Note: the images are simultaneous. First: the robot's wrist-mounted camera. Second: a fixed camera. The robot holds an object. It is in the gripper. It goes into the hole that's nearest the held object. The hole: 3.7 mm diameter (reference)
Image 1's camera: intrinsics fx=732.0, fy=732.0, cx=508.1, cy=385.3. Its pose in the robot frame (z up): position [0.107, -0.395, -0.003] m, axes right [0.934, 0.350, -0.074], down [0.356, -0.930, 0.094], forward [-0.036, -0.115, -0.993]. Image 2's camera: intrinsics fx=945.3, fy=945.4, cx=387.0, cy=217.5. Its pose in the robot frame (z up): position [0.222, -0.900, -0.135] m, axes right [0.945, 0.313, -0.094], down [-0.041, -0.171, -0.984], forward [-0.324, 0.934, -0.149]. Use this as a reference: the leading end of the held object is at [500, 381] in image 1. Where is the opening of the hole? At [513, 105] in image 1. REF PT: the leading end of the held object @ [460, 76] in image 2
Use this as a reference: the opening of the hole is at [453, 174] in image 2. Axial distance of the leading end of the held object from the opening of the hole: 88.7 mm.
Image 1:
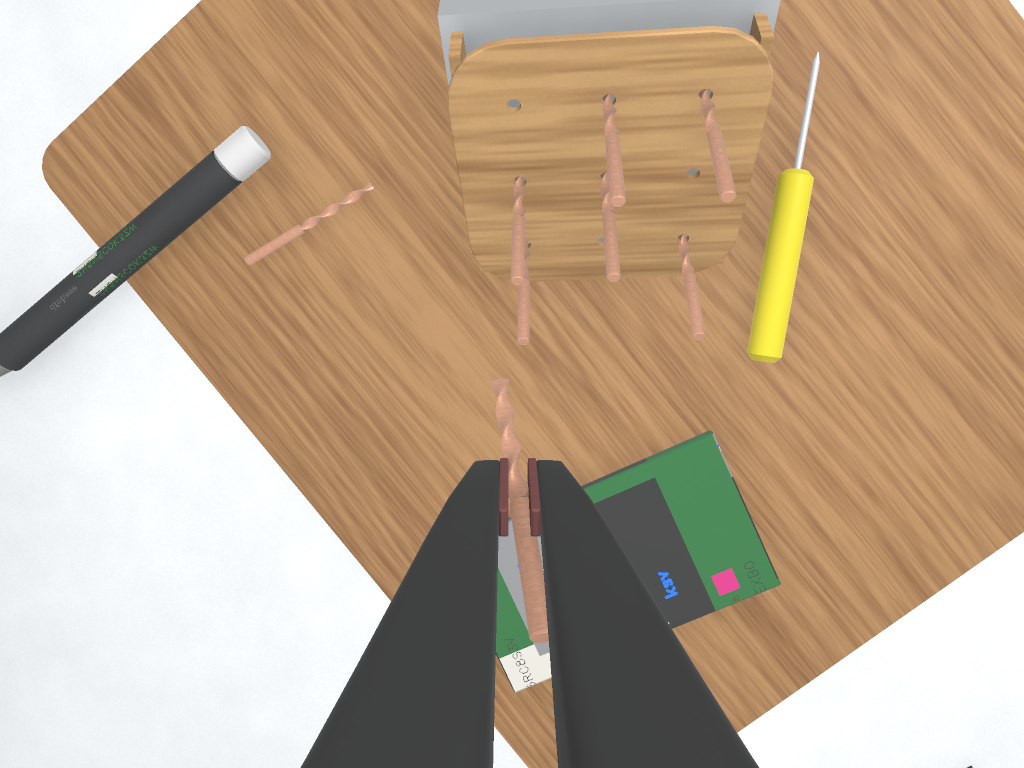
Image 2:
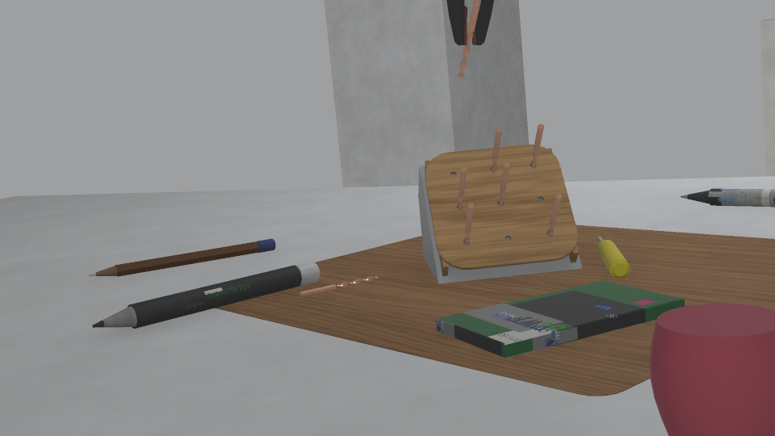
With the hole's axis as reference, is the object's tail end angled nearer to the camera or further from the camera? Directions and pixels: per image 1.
nearer
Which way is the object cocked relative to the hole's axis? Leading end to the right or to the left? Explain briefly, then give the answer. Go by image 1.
Leading end at [500, 381]
50 mm back along its center line: [539, 623]
If it were straight, that would be at [489, 654]
The difference has a component of 47.8 px to the right
At about 6.97 px/mm, that's 47.8 / 6.97 = 6.9 mm
Its tail end leans asin(6.9 / 50) = 8° that way, so its leading end points to the left
Final answer: left
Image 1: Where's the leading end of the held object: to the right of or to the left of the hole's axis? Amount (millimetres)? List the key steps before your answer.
Leading end at [500, 381], hole at [513, 105]
Gap along the axis ≈ 88.7 mm
Pushed straight in, it lands at [511, 104]
Its miss has a component of 2.7 px to the left
Scale that way ≈ 3.86 px/mm
Offset = 2.7 / 3.86 = 0.7 mm
Final answer: left, 0.7 mm
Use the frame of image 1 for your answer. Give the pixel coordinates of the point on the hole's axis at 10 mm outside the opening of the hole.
[513, 129]
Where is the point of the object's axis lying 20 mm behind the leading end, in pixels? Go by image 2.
[467, 45]
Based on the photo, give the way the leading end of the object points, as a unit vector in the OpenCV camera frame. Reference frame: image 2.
[-0.13, 0.70, 0.71]
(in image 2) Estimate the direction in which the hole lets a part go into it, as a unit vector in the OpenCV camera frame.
[0.01, 0.54, 0.84]
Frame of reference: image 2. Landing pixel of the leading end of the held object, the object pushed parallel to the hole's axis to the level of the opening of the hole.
[452, 173]
